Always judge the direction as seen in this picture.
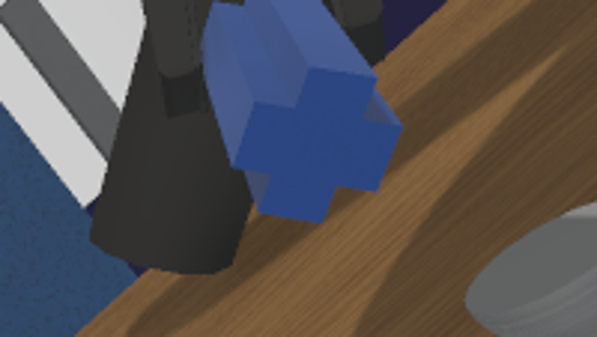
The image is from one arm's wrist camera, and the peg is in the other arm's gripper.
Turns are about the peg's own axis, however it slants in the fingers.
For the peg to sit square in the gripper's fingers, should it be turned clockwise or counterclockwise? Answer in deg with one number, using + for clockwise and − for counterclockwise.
-25
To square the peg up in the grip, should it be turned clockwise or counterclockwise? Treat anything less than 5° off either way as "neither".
Counterclockwise
